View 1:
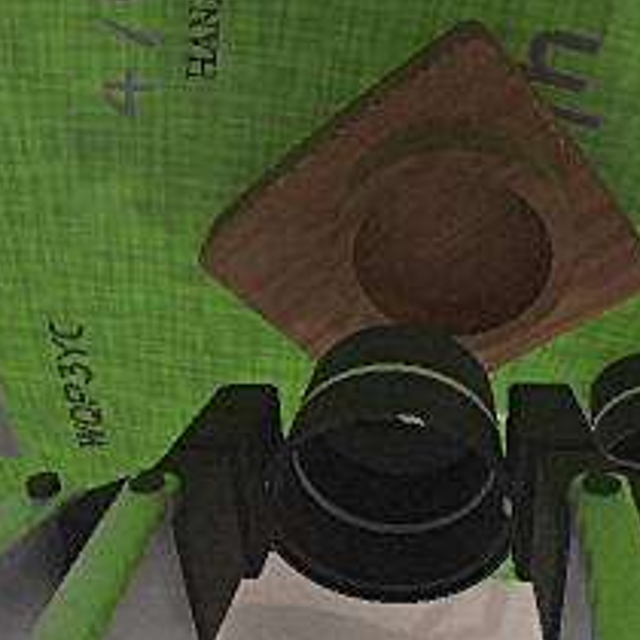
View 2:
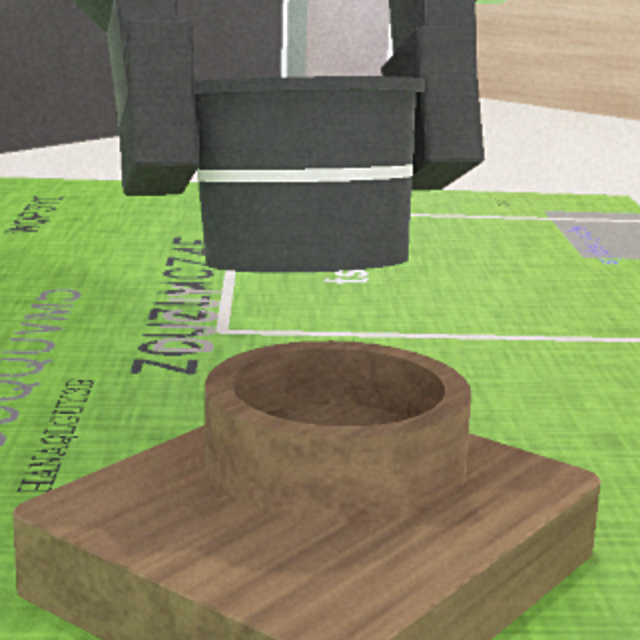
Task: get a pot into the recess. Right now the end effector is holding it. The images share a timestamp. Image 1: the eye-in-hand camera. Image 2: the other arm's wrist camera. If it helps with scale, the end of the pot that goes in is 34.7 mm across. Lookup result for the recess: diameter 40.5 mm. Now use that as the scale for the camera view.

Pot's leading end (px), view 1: (400, 405)
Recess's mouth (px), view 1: (453, 261)
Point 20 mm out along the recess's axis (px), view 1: (453, 324)
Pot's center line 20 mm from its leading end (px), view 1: (392, 476)
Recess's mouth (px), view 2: (338, 384)
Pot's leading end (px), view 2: (307, 261)
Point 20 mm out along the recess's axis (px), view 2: (342, 283)
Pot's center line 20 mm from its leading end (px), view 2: (304, 143)
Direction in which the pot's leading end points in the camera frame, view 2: [0.02, 0.99, 0.14]
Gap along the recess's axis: 28 mm
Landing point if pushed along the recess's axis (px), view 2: (303, 413)
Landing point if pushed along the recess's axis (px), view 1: (406, 311)
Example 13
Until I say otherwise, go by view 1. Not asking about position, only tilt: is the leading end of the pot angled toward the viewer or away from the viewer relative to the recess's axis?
Away
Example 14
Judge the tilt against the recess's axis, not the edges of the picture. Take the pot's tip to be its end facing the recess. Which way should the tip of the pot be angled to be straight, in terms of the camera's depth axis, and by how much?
Toward the camera, 10°
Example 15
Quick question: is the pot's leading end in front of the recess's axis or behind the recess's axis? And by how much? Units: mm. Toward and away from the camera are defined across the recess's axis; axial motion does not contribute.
13 mm behind
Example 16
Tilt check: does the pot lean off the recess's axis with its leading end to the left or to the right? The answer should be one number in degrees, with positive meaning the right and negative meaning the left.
1
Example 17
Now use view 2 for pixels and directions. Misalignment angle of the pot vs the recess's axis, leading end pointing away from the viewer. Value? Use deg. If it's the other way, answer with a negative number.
-10
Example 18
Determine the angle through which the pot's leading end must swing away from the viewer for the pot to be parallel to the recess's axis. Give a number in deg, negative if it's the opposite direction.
10
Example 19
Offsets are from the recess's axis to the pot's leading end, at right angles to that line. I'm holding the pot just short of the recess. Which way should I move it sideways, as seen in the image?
Right.
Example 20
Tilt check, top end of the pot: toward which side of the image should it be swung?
Right
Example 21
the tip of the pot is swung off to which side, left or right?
right
